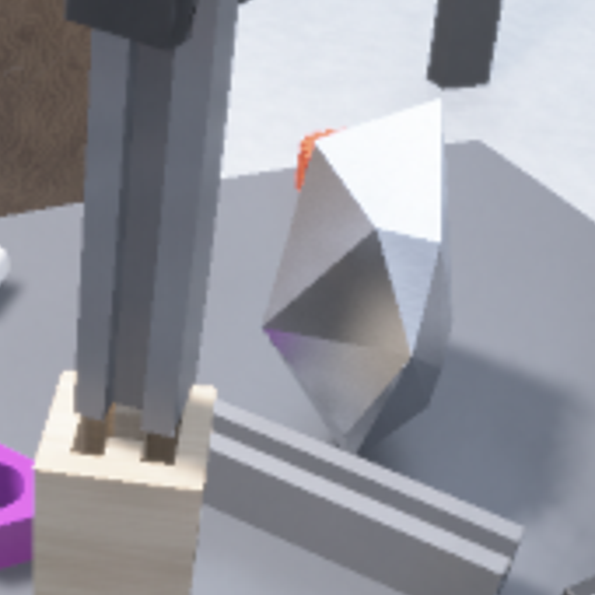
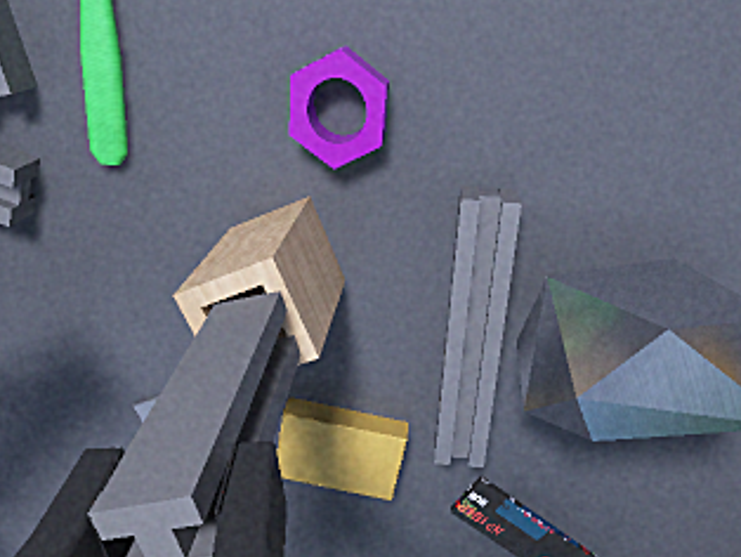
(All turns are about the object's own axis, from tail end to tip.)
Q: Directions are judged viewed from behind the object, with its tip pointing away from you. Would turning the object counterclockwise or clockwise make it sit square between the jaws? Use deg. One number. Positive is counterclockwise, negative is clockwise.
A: -9
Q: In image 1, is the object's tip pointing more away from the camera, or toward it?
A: away
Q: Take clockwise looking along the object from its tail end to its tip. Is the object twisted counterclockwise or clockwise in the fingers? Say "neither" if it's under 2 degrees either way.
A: counterclockwise
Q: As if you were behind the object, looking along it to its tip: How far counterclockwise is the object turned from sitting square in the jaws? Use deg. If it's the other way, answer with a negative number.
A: 9
